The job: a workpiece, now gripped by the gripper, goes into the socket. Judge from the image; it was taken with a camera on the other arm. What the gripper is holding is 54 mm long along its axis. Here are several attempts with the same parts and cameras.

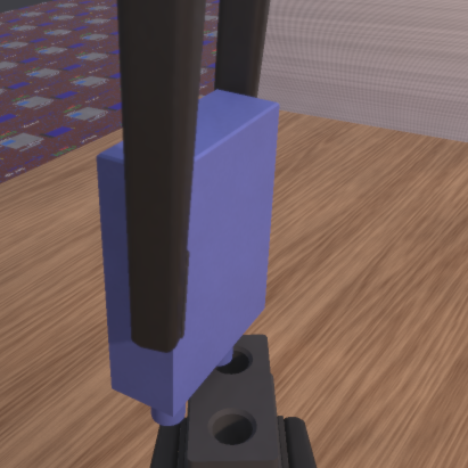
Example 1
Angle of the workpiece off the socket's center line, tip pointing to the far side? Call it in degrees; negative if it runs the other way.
+1
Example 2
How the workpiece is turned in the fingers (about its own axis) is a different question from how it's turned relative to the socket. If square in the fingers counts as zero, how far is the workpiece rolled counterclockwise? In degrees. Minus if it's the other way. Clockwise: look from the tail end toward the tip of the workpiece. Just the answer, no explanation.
-16
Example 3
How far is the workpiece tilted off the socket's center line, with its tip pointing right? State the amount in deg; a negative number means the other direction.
-3
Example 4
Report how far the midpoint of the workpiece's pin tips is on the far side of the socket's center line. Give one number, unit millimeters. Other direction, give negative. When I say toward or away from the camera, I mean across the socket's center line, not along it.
+1.6
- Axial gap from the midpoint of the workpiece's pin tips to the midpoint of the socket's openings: 0.4 mm

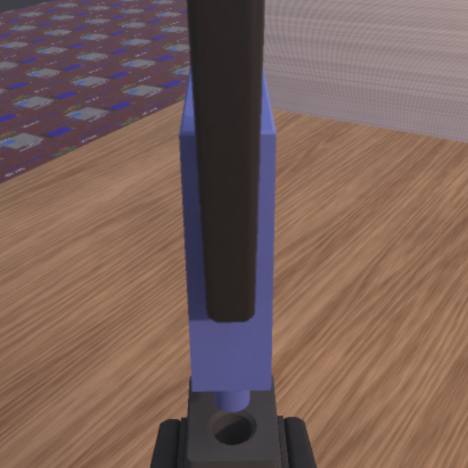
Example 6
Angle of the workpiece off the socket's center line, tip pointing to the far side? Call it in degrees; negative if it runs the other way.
0
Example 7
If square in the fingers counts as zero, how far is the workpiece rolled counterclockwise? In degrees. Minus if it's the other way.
0
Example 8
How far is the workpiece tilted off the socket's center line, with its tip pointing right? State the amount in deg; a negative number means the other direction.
0
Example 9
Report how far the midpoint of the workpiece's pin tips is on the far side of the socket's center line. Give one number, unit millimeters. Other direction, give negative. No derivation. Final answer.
0.0
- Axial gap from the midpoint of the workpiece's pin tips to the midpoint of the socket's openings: 5.9 mm

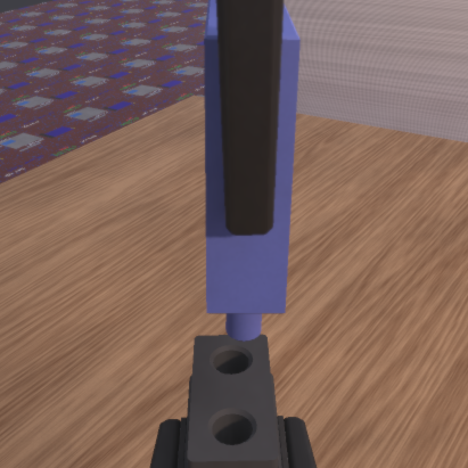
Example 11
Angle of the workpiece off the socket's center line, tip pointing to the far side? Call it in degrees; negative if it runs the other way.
-1
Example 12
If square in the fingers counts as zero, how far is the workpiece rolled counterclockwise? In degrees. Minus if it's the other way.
0
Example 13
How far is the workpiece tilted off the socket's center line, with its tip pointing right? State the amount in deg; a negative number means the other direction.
-1
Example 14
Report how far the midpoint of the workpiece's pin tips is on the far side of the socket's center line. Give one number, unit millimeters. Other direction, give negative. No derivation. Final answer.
+5.9
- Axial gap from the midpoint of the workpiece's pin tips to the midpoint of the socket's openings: 16.5 mm

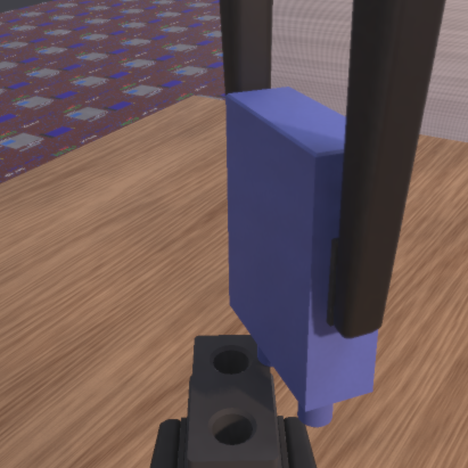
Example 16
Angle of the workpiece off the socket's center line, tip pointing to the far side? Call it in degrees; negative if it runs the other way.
-3
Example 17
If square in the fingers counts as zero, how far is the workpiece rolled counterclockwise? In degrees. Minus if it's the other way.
0
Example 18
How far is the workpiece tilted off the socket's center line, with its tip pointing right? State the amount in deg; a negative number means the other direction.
0
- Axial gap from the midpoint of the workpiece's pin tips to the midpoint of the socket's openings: 1.0 mm

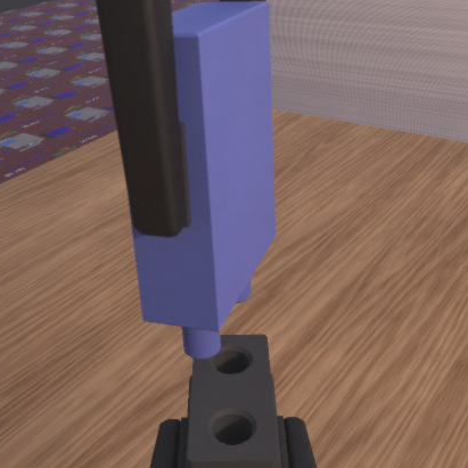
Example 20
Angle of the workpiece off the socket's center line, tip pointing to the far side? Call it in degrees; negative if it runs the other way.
-5
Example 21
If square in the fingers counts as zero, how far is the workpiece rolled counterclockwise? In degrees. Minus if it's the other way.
0
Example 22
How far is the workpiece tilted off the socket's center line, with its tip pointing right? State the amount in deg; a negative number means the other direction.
+2
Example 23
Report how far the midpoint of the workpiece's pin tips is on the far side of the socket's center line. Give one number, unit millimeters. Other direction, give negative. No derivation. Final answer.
0.0
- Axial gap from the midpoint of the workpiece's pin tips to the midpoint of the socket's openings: 16.6 mm

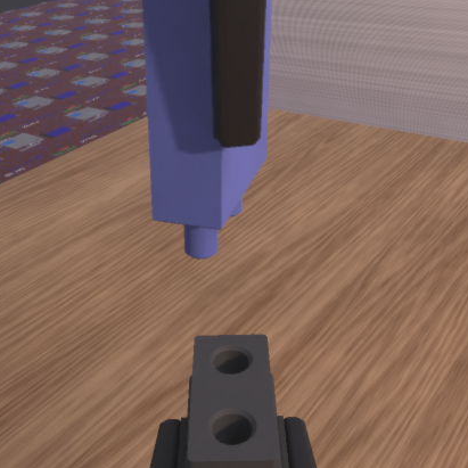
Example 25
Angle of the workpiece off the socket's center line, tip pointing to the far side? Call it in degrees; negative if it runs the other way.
-2
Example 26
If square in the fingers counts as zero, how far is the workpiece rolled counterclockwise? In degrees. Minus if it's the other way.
-27
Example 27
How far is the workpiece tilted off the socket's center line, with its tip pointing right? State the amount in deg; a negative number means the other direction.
-1
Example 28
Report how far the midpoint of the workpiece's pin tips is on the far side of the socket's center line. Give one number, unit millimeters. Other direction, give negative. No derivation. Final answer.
+19.1
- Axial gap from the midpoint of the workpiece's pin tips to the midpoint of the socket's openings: 24.7 mm

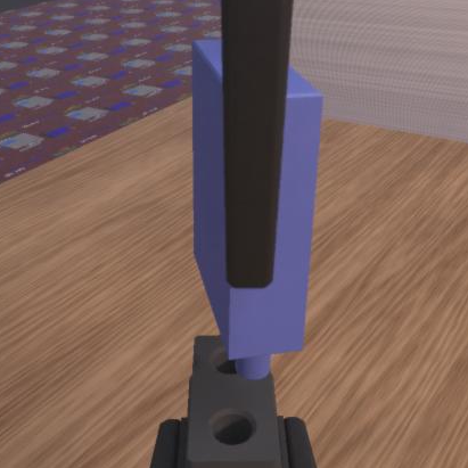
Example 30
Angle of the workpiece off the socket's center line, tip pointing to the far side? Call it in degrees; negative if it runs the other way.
-1
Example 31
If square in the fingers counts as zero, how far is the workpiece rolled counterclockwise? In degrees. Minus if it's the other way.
+12
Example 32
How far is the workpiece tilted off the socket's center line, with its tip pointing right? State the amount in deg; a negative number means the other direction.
-2
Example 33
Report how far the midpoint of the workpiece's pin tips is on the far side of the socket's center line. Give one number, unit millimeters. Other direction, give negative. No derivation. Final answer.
+4.5
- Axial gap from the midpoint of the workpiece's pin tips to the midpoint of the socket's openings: 8.7 mm

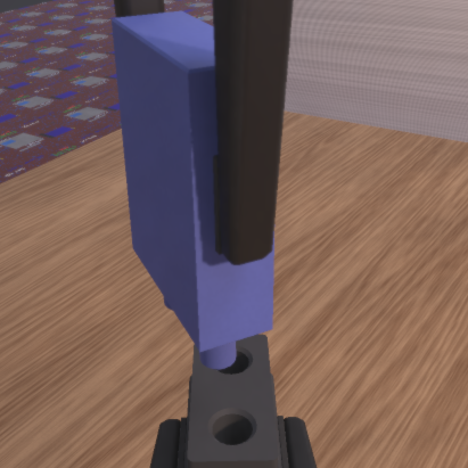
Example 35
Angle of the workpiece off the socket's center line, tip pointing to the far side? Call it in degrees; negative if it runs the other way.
0
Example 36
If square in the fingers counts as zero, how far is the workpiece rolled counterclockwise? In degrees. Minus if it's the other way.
0
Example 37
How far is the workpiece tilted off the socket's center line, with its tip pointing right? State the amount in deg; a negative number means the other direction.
0
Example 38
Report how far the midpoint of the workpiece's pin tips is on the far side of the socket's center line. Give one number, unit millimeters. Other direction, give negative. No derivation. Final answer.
+0.8
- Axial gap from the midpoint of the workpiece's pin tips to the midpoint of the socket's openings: 14.3 mm
